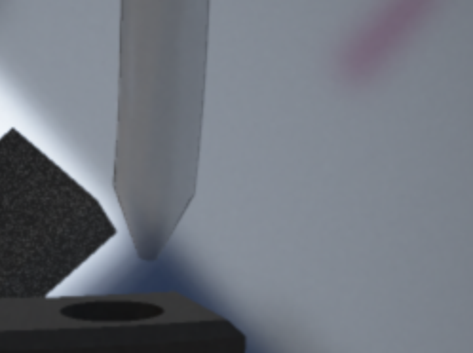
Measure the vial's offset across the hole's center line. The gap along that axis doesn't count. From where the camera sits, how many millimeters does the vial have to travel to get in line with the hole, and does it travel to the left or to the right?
4.6 mm, to the left
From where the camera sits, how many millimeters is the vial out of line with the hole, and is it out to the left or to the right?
4.6 mm, to the right
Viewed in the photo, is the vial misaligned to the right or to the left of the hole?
Right
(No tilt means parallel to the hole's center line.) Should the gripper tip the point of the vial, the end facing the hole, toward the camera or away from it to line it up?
Toward the camera
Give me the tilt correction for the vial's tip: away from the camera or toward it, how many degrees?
Toward the camera, 18°
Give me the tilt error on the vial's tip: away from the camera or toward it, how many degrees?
Away from the camera, 18°
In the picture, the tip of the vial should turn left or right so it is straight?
right
